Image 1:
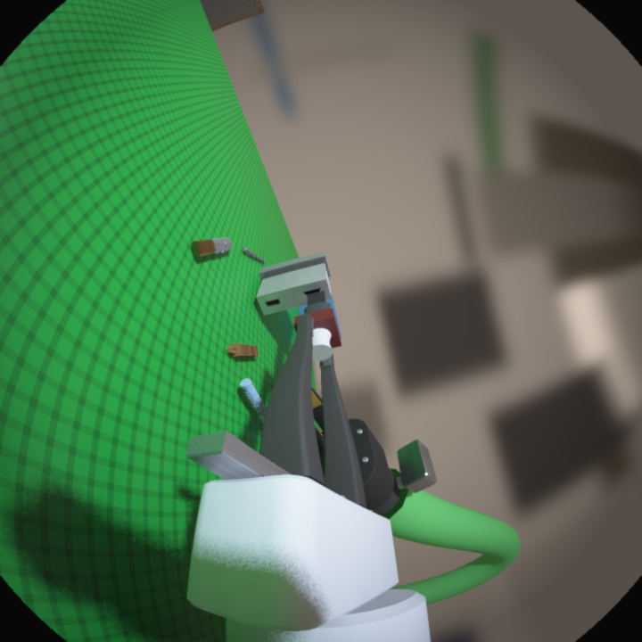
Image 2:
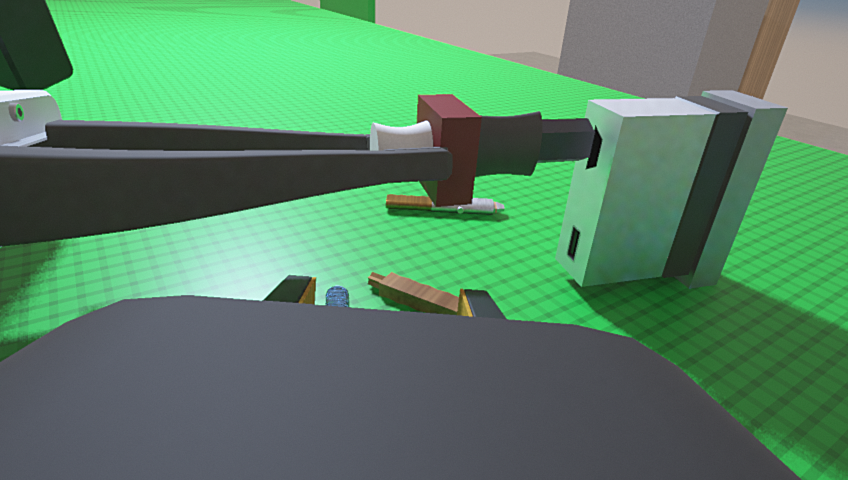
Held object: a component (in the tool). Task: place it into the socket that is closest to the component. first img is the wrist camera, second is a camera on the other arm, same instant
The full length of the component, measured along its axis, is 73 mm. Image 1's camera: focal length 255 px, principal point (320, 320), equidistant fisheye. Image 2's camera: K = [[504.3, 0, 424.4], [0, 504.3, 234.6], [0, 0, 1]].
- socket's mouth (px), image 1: (312, 292)
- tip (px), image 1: (316, 294)
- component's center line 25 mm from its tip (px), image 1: (317, 311)
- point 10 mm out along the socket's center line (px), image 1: (312, 298)
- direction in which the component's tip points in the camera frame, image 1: [-0.04, -0.58, 0.81]
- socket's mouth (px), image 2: (594, 150)
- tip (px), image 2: (588, 142)
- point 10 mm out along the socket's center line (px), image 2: (568, 151)
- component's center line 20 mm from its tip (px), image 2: (534, 144)
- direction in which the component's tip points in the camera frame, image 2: [0.96, -0.09, 0.26]
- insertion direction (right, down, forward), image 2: [0.96, -0.09, 0.26]
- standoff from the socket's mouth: 3.9 mm
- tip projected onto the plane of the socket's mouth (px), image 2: (598, 141)
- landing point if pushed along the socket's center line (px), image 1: (316, 292)

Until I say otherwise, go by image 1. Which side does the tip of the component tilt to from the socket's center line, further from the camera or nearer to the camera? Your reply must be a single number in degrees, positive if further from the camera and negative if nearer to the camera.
0

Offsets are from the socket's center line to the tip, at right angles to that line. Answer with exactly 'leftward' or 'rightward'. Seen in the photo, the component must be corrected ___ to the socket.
leftward

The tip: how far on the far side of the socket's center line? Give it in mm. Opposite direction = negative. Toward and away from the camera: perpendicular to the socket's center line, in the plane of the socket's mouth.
0.0

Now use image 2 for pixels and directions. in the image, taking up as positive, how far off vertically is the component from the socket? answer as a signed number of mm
+2.8 mm

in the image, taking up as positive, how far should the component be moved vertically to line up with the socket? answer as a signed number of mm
-2.8 mm
